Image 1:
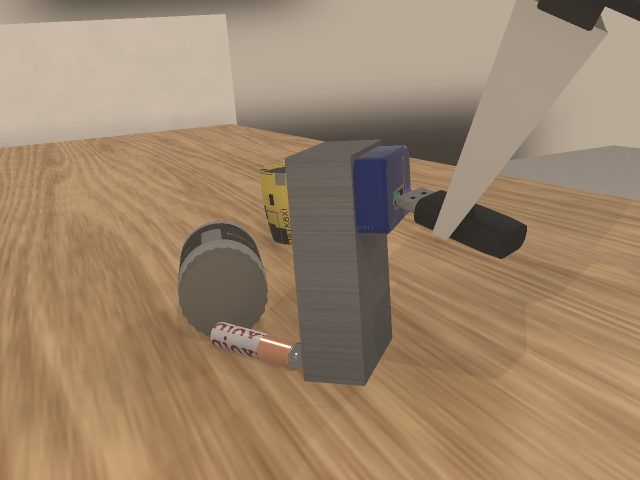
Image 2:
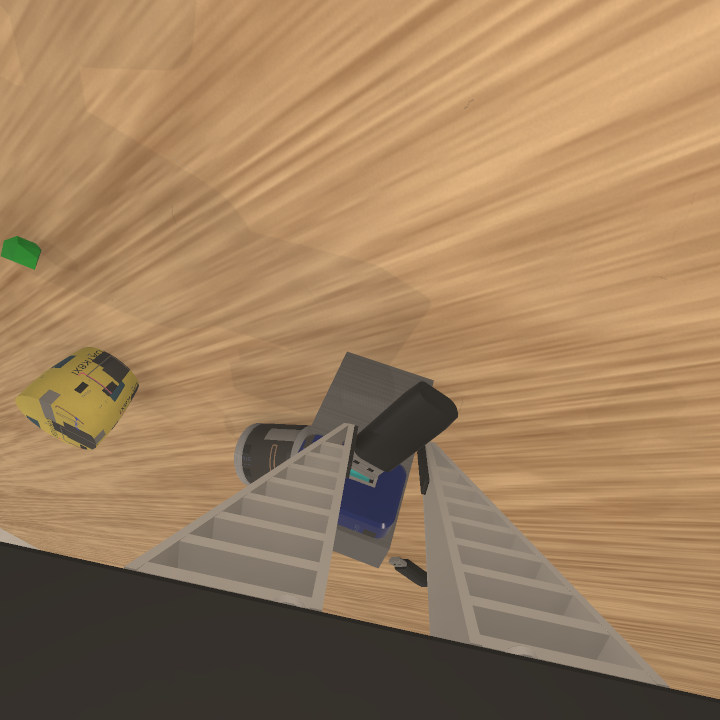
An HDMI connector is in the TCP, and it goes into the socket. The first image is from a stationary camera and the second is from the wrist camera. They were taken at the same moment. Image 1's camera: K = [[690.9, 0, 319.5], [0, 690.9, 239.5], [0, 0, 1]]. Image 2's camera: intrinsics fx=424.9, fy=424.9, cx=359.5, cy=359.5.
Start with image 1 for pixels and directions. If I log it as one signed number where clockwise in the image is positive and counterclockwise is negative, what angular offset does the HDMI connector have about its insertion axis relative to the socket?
-8.6°
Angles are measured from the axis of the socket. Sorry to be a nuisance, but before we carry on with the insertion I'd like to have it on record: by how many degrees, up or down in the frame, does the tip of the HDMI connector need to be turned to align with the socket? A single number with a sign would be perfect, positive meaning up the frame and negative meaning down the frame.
-19.8°
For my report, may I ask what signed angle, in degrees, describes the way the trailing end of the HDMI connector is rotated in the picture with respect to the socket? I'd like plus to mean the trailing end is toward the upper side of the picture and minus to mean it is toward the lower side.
-19.8°
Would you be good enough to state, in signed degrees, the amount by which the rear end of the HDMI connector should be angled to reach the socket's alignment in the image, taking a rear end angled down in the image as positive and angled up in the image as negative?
-19.8°
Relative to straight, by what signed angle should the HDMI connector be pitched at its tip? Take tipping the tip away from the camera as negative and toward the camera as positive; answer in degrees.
+22.6°
